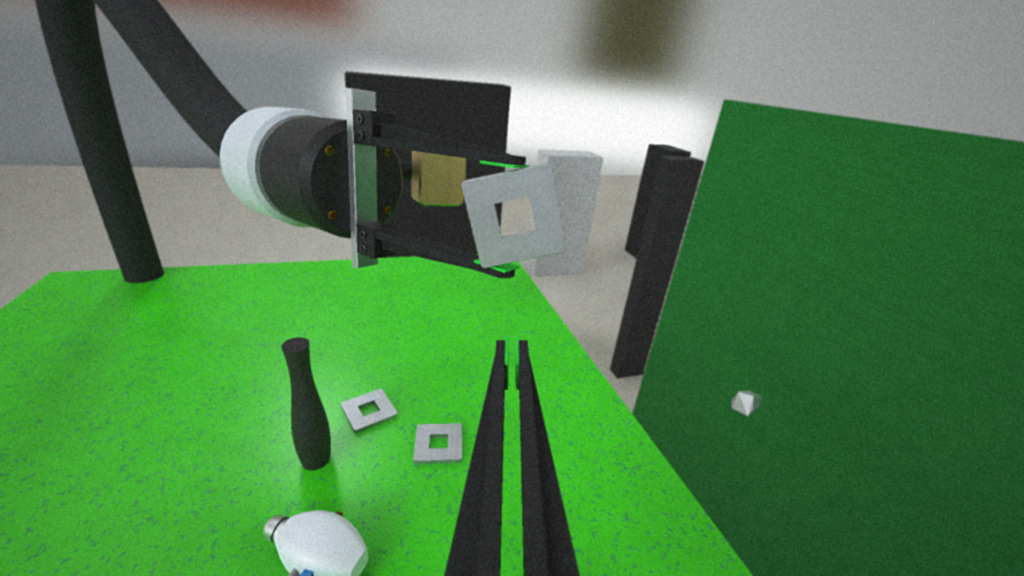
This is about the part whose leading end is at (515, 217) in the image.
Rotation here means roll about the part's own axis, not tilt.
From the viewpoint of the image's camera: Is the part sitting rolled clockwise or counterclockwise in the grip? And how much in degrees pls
counterclockwise, 17 degrees

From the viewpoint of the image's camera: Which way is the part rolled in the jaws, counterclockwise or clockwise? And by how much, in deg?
counterclockwise, 17 degrees

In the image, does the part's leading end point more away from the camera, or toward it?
toward
